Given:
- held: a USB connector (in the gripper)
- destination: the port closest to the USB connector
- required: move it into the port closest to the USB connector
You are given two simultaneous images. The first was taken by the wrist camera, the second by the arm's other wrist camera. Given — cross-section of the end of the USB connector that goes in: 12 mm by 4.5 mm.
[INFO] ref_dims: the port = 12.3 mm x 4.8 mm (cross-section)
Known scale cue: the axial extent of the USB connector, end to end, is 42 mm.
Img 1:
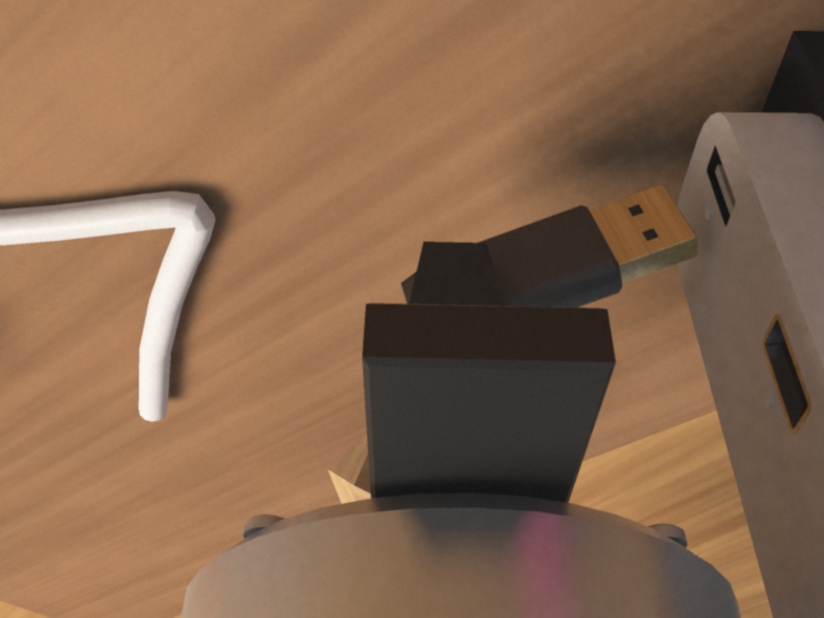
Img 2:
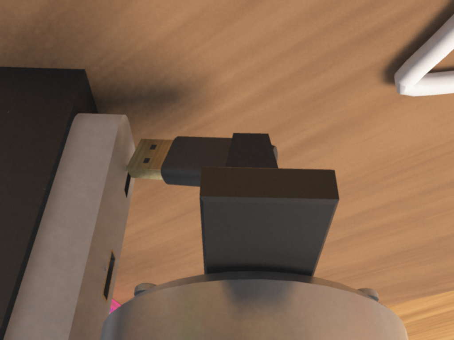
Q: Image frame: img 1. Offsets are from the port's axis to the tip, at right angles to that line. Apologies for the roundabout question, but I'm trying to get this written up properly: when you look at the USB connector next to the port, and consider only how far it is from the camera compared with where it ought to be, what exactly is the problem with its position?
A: It's too far from the camera

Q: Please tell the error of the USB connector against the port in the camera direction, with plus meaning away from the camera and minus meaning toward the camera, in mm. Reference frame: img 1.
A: +7 mm

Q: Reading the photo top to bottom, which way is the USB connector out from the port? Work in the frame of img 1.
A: Toward the bottom

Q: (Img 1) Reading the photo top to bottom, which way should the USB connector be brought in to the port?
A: Toward the top

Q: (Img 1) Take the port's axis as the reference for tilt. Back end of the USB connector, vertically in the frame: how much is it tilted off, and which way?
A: 20.5°, down

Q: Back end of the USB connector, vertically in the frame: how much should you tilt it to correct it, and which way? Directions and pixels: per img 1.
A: 20.5°, up
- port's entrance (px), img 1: (720, 185)
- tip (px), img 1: (680, 219)
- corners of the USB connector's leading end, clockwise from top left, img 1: (662, 182), (698, 237), (697, 257), (663, 203)
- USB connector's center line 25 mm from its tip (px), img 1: (520, 276)
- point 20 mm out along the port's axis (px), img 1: (577, 183)
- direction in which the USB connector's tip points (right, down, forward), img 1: [0.94, -0.34, -0.05]
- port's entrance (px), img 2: (128, 178)
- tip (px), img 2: (136, 157)
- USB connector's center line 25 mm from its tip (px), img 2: (212, 161)
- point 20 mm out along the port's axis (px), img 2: (192, 180)
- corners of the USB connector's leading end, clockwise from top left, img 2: (140, 138), (146, 148), (131, 178), (125, 168)
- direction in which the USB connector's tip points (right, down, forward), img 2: [-0.93, -0.05, 0.36]
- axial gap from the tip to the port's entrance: 3 mm
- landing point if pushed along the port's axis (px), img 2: (125, 157)
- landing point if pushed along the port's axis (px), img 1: (702, 219)

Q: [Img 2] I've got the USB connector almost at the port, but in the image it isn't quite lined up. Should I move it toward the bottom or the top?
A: bottom

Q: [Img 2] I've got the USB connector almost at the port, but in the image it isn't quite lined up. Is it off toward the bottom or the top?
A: top
